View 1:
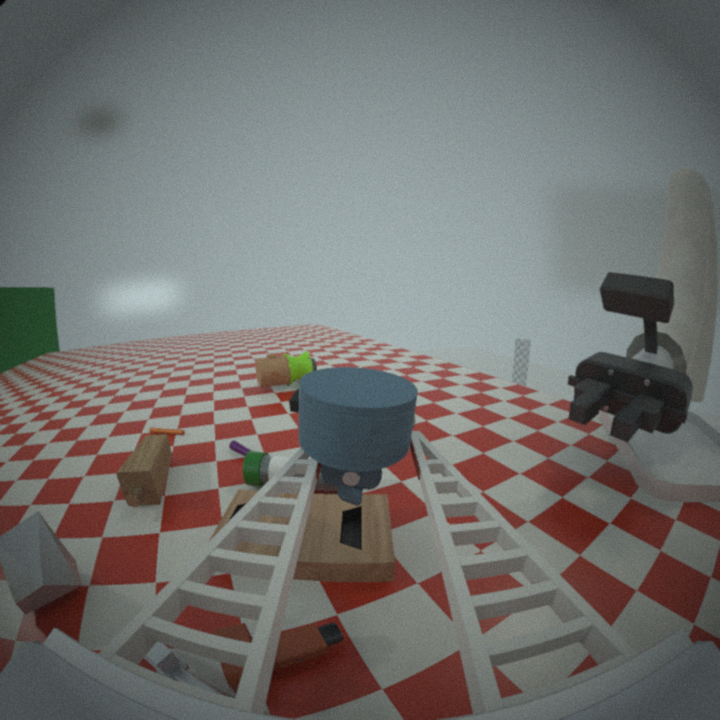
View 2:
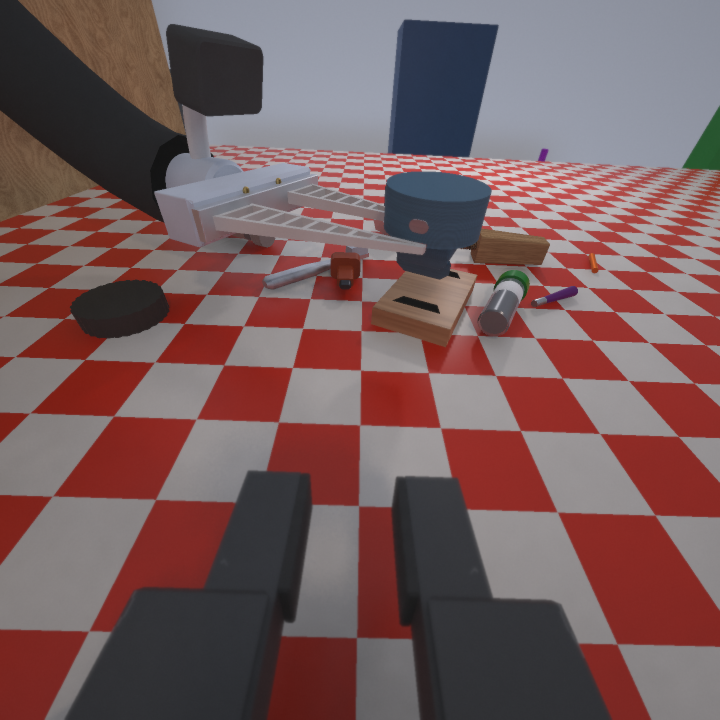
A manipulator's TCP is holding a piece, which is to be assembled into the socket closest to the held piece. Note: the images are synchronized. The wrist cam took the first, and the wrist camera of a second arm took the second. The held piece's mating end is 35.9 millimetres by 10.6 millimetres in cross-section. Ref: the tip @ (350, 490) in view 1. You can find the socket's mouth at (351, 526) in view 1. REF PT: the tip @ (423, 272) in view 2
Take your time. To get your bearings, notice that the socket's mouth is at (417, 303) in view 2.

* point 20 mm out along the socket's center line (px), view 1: (350, 496)
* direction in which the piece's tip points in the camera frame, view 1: [-0.09, 0.97, 0.23]
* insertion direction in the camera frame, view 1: [0.00, 0.97, 0.24]
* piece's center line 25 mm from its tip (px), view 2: (429, 236)
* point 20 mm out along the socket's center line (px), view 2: (422, 278)
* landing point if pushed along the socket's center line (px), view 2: (417, 303)
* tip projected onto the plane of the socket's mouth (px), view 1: (351, 526)
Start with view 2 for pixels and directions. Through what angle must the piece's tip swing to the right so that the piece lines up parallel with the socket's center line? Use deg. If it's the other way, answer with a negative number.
-1
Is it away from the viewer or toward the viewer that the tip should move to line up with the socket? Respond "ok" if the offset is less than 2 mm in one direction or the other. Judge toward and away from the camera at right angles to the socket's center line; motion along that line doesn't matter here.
ok
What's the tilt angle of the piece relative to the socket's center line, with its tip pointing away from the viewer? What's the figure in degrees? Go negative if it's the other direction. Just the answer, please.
5
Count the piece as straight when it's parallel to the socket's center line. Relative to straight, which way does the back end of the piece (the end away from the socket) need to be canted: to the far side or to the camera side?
Far side
